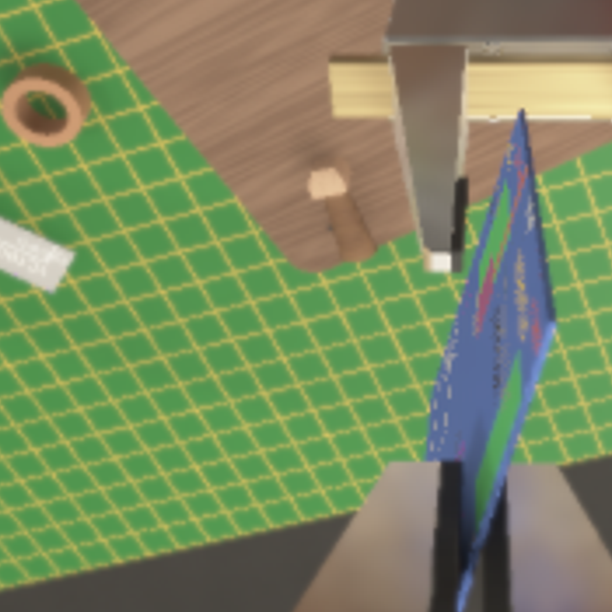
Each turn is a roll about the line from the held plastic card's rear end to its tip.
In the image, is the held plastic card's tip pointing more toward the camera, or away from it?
Away
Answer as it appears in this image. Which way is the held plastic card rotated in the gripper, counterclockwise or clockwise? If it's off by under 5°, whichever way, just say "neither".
Clockwise
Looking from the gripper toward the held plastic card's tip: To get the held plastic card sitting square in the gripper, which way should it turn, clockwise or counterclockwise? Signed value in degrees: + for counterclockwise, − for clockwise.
15
